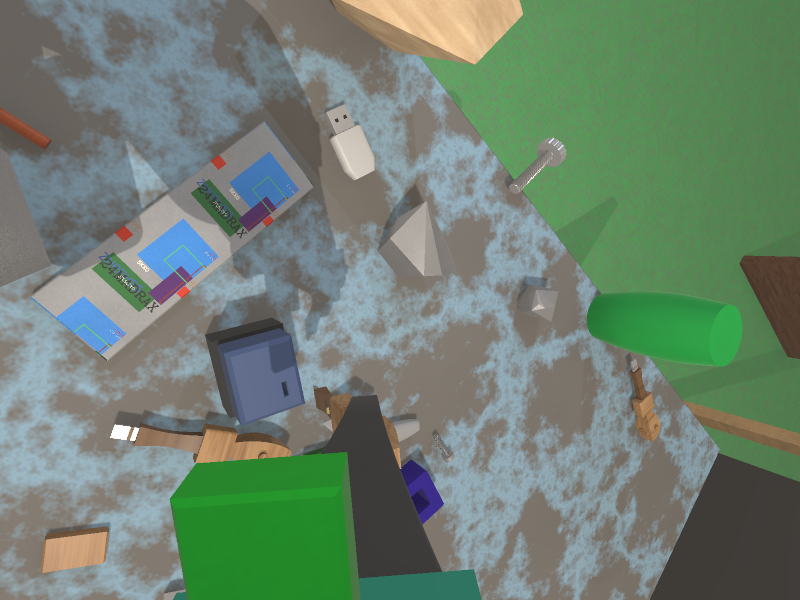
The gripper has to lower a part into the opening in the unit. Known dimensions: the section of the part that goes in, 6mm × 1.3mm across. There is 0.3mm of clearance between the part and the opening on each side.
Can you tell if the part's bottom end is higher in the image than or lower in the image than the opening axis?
Lower
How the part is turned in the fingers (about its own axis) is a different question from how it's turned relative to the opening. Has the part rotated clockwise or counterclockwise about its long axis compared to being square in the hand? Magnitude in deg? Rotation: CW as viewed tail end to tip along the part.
0°
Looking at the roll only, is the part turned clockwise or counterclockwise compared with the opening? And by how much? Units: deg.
Clockwise, 5°
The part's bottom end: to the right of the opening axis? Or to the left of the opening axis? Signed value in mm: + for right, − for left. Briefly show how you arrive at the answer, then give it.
Tip at [315, 391], opening at [285, 389]
Gap along the axis ≈ 1.1 mm
Pushed straight in, it lands at [314, 390]
Its miss has a component of 29.1 px right
Scale that way ≈ 2.17 px/mm
Offset = 29.1 / 2.17 = 13.4 mm
=> 13.4
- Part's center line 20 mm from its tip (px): [328, 403]
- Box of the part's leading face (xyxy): [312, 384, 317, 398]
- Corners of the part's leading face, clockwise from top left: [312, 385], [315, 384], [317, 397], [314, 398]
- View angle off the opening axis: 23°
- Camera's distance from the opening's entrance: 21.9 cm
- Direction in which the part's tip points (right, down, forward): [-0.44, -0.08, 0.89]
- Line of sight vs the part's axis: 22°
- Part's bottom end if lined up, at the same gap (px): [286, 389]
